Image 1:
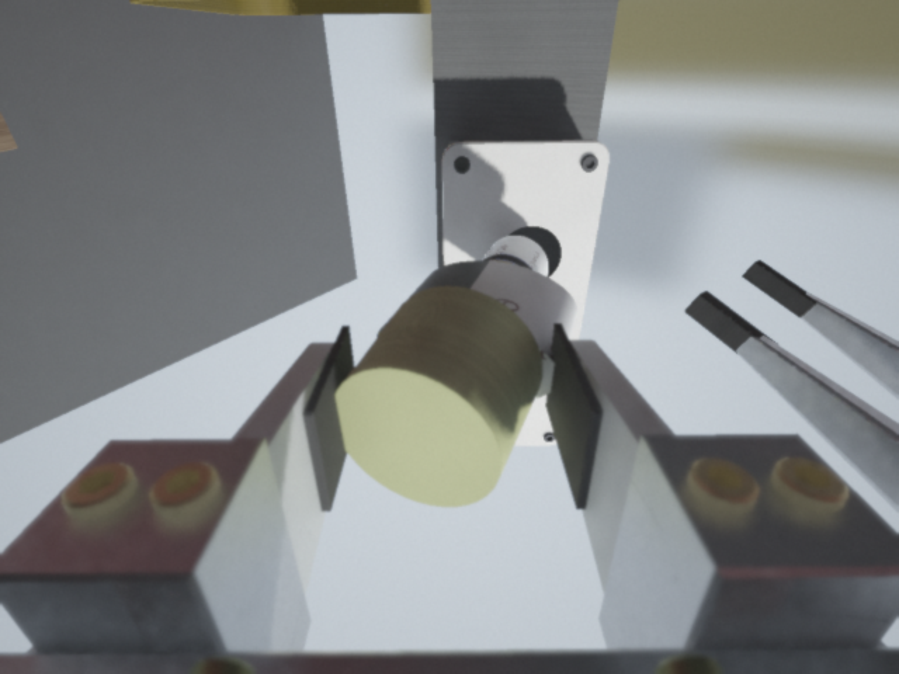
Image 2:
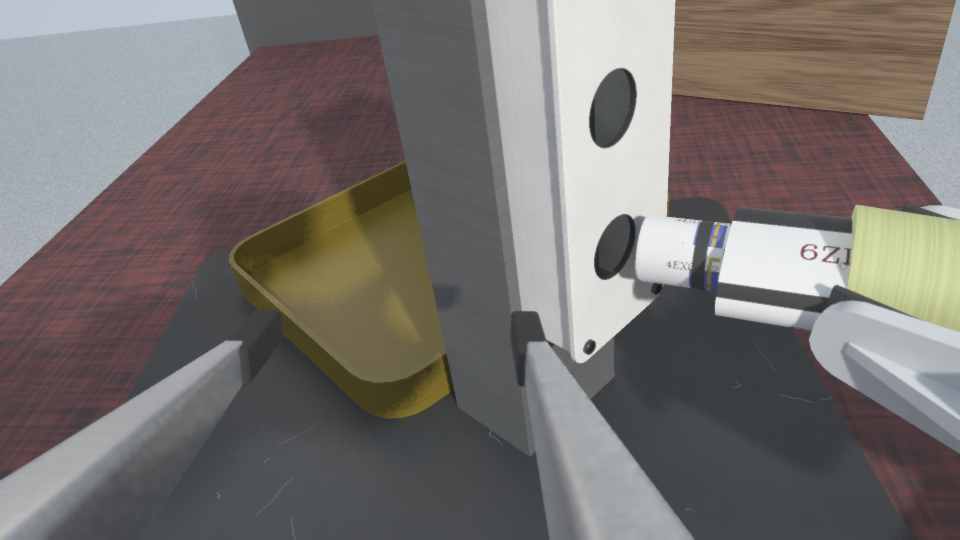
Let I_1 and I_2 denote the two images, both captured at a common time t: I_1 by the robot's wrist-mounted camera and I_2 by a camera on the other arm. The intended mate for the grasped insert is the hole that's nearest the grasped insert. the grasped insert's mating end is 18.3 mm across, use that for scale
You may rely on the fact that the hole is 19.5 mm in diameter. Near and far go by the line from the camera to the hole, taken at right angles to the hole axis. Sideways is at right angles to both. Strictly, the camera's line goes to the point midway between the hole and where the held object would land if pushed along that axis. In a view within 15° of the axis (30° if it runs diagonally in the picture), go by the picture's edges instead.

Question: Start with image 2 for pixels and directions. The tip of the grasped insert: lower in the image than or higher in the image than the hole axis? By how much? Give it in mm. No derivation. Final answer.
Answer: Higher, 2.7 mm
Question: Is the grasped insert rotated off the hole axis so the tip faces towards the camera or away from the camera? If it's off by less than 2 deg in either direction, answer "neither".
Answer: Towards
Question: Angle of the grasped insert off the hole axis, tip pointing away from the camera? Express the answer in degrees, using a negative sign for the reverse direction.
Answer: -15
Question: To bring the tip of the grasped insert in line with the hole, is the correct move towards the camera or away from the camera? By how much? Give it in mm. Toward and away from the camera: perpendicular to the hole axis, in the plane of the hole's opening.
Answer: Towards, 3.7 mm
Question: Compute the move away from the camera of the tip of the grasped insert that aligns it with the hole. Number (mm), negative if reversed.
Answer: -3.7
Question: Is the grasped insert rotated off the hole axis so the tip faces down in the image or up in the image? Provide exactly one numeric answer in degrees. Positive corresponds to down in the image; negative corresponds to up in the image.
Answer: 13
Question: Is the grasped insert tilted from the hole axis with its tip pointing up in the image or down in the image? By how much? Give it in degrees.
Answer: Down, 13 deg
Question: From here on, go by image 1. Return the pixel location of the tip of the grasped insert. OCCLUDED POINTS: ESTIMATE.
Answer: (517, 264)
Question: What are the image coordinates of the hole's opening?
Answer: (529, 256)
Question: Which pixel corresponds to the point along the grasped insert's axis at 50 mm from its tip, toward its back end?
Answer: (461, 360)
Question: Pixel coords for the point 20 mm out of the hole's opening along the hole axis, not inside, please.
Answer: (540, 286)
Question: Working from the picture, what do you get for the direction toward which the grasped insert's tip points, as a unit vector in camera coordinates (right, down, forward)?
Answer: [0.35, -0.52, 0.78]
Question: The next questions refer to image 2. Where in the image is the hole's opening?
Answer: (615, 247)
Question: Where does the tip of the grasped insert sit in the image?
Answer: (643, 247)
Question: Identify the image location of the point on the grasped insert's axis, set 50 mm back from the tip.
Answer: (845, 273)
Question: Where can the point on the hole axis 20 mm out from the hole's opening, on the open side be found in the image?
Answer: (678, 272)
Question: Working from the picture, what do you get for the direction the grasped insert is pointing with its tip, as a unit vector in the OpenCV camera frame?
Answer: [-0.90, -0.15, 0.41]
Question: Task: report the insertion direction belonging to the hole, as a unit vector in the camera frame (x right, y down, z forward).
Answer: [-0.70, -0.35, 0.62]
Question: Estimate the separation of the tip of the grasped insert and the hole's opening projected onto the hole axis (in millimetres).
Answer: 6.2 mm
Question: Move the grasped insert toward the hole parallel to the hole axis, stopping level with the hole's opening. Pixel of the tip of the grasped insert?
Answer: (625, 240)
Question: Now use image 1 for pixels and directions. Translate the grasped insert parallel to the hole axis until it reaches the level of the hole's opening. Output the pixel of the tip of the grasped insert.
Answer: (514, 256)
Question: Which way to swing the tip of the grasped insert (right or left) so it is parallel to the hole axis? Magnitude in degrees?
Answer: Left, 19 deg
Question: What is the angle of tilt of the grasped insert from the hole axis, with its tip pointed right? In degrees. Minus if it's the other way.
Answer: 19
